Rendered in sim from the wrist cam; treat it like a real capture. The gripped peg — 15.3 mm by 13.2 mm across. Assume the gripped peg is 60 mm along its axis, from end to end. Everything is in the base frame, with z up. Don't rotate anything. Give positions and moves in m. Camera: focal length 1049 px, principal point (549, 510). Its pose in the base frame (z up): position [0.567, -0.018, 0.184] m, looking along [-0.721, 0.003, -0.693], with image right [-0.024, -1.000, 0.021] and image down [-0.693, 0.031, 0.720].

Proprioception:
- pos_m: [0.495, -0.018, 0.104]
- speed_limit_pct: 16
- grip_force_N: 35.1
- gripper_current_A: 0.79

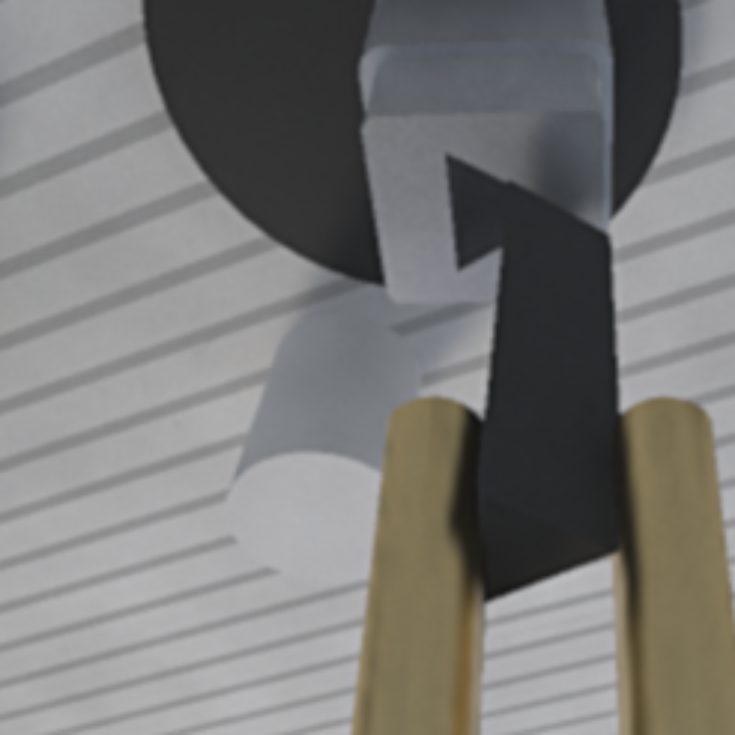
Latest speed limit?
16%
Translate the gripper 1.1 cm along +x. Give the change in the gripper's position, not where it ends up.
[0.011, 0.000, 0.000]
